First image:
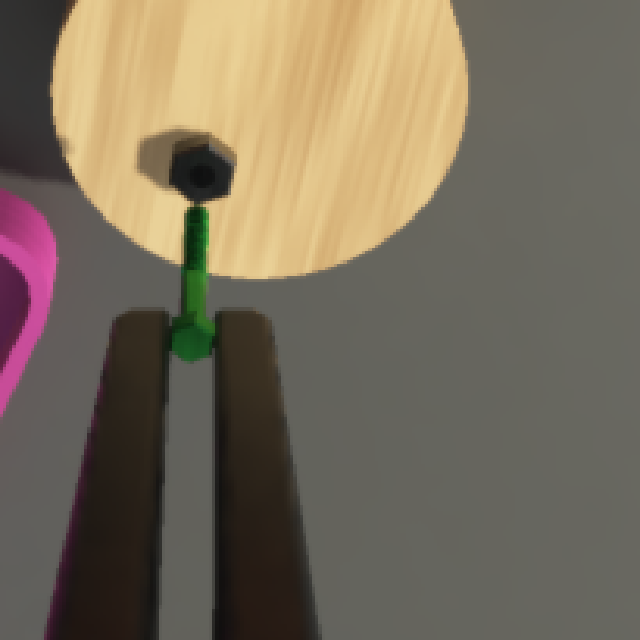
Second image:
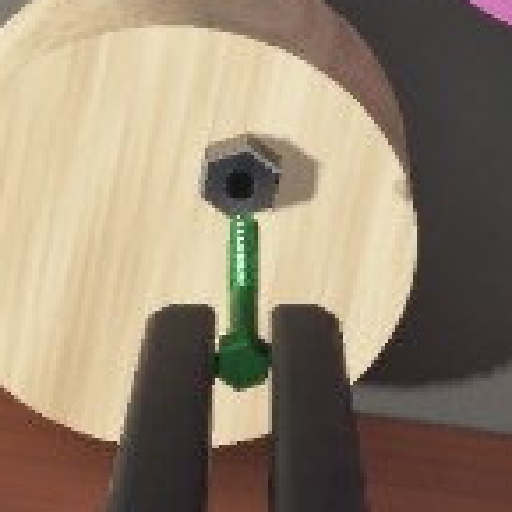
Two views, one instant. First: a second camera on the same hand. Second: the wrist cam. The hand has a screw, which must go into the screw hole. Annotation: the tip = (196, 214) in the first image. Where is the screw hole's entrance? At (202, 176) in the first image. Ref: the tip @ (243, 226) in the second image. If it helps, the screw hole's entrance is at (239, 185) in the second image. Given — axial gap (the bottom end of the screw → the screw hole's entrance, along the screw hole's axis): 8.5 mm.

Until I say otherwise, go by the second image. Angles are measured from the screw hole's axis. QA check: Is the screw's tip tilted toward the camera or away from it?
The tip is tilted 2° away from the camera.
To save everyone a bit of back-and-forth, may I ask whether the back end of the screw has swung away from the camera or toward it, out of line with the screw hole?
Toward
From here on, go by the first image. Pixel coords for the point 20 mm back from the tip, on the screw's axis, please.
(192, 316)
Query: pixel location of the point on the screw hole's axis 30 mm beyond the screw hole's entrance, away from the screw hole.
(199, 315)
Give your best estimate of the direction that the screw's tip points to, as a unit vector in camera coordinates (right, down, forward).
[0.01, -0.38, 0.92]
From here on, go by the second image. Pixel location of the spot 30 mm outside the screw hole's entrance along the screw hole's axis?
(234, 358)
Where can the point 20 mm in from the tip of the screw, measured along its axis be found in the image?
(242, 337)
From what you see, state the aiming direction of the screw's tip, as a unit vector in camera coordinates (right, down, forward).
[-0.01, -0.31, 0.95]
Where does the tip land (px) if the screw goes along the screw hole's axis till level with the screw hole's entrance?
(245, 182)
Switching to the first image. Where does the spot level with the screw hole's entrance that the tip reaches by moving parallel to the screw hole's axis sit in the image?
(197, 179)
